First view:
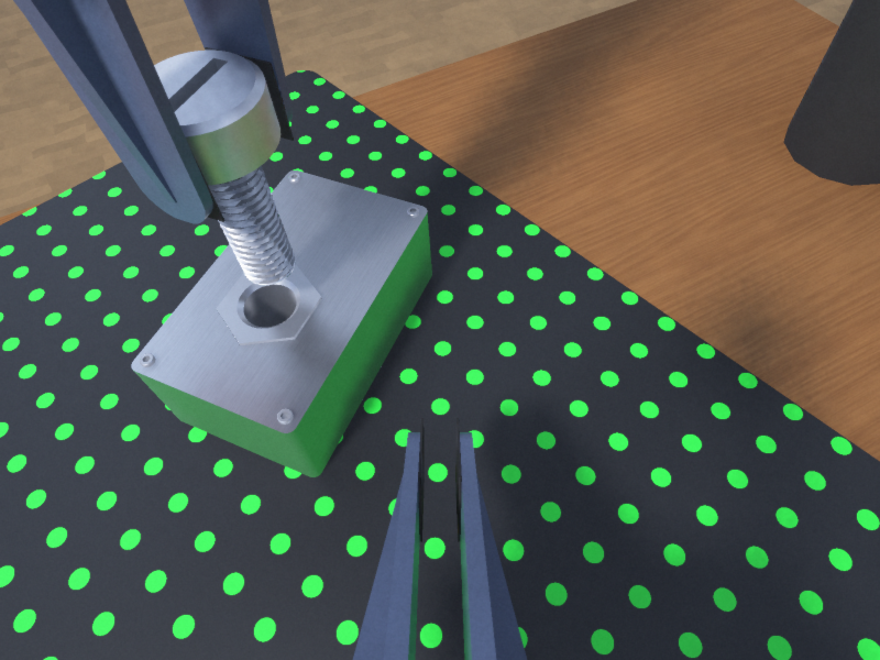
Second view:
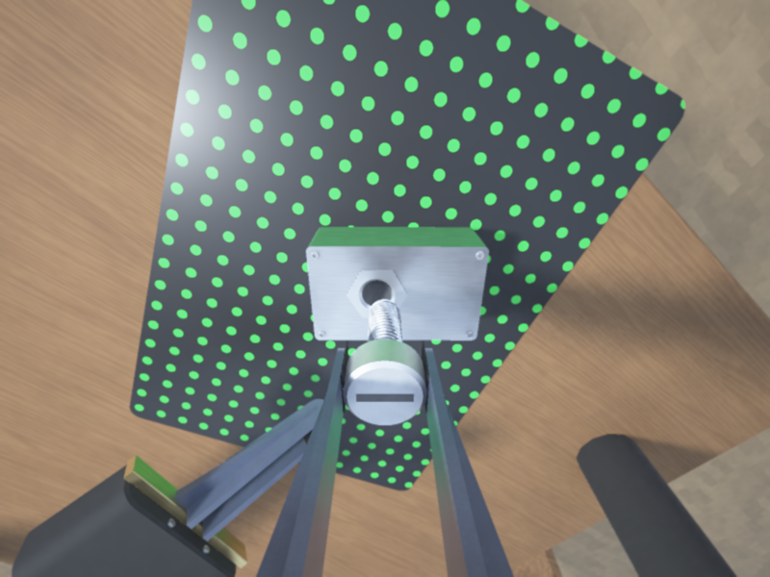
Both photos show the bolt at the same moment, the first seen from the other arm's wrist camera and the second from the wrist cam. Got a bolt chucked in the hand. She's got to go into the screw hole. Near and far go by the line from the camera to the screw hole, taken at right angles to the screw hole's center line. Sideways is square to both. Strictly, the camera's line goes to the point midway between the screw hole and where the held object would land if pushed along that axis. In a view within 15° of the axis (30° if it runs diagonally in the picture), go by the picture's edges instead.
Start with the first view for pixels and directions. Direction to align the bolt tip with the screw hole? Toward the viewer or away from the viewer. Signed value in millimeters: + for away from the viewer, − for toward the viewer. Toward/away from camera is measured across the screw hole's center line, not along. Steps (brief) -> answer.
The first view: tip at [270, 266], screw hole at [268, 302]
The second view: tip at [385, 312], screw hole at [377, 295]
Let g be the gap along the axis, d the offset away from the first view's camera, and s the offset to the right in the first view
s ≈ 6.1 mm
In the first view it looks 12.1 mm out along the axis: 0.65 g + 0.76 d - 0.01 s = 12.1
In the second view it looks 10.7 mm out along the axis: 0.46 g - 0.71 d + 0.53 s = 10.7
Solving: g = 17.6 mm, d = 0.9 mm
Answer: -0.9
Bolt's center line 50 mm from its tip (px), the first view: [225, 161]
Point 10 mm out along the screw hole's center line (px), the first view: [261, 286]
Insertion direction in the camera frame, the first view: [0.04, 0.56, 0.83]
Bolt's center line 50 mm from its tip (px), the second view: [385, 361]
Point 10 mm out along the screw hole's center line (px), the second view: [376, 302]
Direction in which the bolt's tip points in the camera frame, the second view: [0.00, -0.45, 0.89]
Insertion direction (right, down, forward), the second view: [0.00, -0.45, 0.89]
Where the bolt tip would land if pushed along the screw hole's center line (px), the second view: [385, 299]
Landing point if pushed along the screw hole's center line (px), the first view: [282, 294]
